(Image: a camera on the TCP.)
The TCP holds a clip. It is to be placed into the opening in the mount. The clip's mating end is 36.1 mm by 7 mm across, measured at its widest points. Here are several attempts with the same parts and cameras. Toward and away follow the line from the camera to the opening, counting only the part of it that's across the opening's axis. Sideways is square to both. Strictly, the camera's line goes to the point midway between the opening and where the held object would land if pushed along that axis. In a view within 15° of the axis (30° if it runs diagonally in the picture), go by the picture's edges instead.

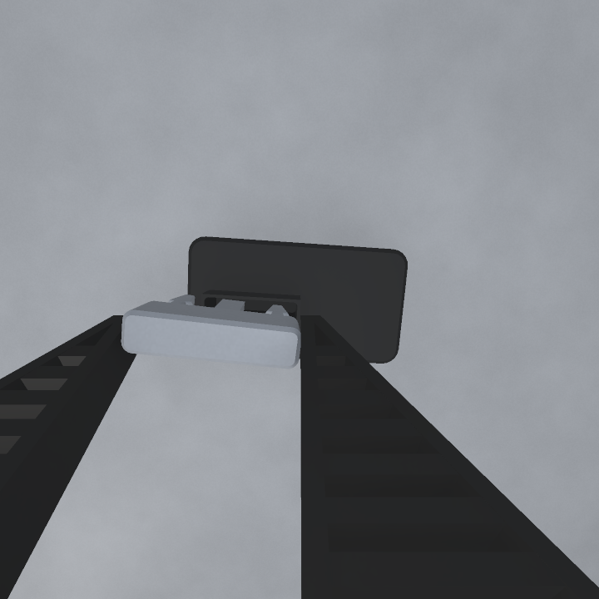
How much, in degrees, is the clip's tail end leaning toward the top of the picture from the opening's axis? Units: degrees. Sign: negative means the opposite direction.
-1

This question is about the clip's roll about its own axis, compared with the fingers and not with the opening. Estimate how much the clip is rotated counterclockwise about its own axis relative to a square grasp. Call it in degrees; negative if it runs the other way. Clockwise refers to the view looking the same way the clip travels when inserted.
-7

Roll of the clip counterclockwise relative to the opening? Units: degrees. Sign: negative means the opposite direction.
-4
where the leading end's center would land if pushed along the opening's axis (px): (243, 300)
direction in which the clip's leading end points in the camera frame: [-0.07, -0.16, 0.99]

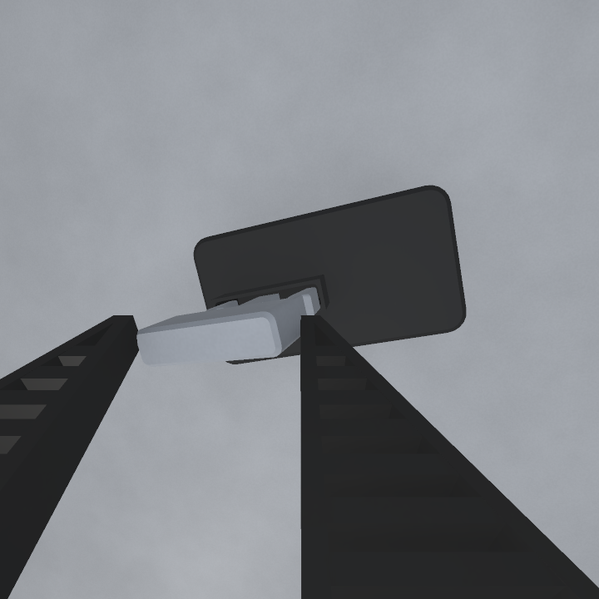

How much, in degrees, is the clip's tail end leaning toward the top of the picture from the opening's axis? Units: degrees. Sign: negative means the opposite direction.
-3

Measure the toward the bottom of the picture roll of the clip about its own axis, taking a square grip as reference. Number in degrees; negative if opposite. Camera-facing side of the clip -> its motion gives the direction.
-13

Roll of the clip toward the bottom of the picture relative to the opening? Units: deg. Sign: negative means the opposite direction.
0
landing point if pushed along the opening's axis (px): (276, 301)
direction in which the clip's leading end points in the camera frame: [0.37, -0.22, 0.90]

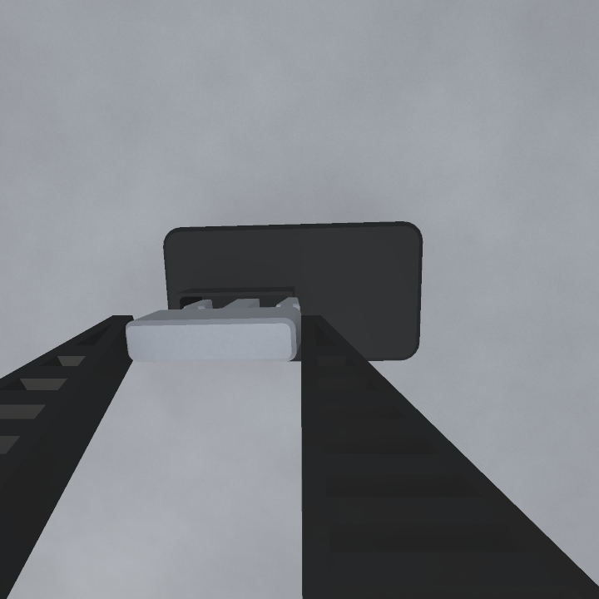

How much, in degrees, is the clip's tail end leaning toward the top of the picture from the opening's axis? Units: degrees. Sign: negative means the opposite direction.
-1

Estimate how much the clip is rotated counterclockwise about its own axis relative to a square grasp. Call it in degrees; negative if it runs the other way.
3

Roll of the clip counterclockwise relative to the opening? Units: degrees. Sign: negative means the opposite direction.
1
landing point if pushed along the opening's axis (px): (251, 307)
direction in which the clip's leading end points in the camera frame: [0.11, -0.17, 0.98]

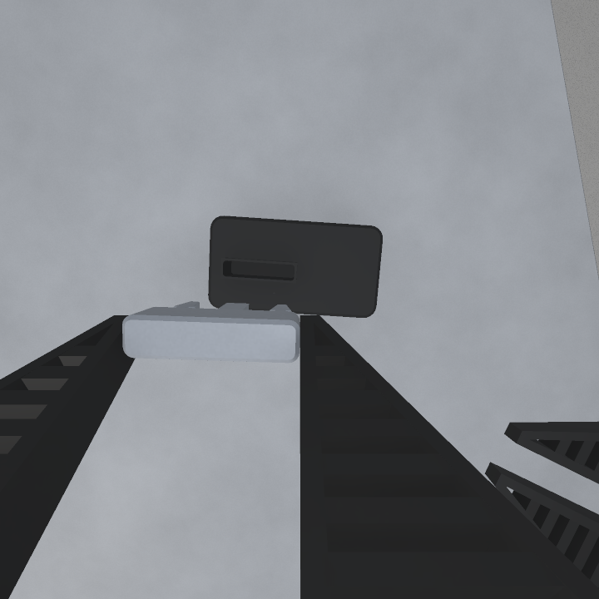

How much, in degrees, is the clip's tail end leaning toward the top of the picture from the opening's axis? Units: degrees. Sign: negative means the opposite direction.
0

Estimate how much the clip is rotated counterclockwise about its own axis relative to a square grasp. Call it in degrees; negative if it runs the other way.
-2

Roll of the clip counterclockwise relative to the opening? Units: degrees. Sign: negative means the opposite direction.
2
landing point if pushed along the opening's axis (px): (260, 291)
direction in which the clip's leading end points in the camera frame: [-0.01, -0.12, 0.99]

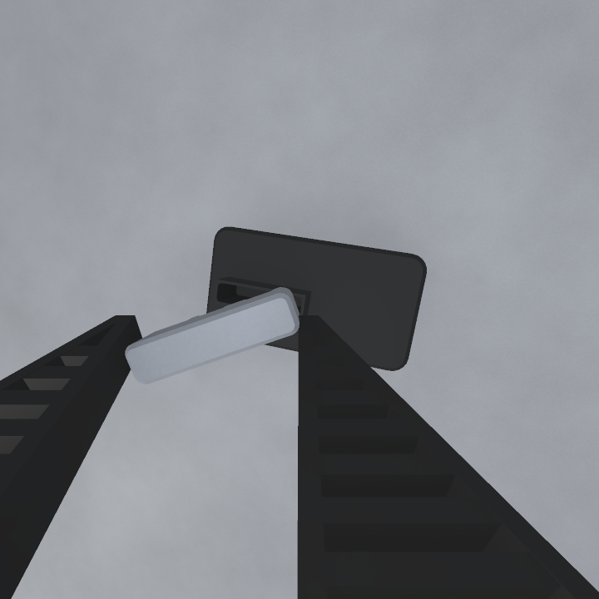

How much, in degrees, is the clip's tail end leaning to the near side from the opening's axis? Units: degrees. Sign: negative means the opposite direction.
11

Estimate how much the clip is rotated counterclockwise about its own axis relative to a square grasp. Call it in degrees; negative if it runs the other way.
19

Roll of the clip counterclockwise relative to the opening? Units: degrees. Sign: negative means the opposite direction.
28
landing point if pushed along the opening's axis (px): (266, 299)
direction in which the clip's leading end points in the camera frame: [0.00, -0.13, 0.99]

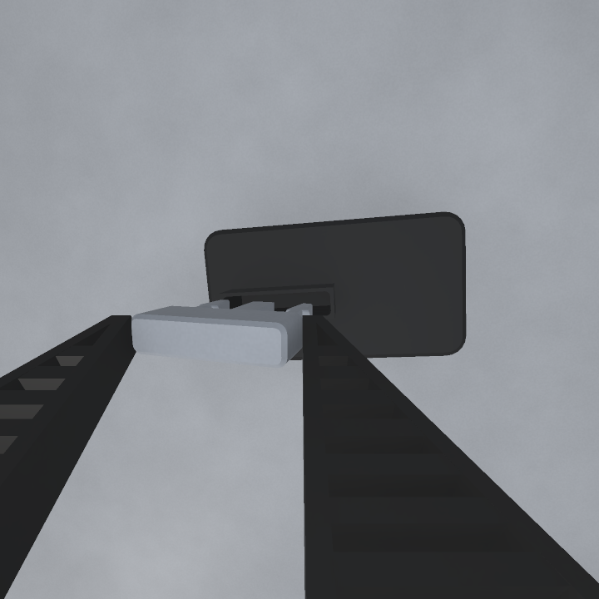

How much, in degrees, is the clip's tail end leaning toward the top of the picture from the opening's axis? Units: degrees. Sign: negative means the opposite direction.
0

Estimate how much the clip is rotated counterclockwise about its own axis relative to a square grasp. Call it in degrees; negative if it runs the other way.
0

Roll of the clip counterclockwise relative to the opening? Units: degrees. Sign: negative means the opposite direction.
-4
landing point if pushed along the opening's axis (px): (268, 309)
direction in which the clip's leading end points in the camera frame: [0.29, -0.14, 0.95]
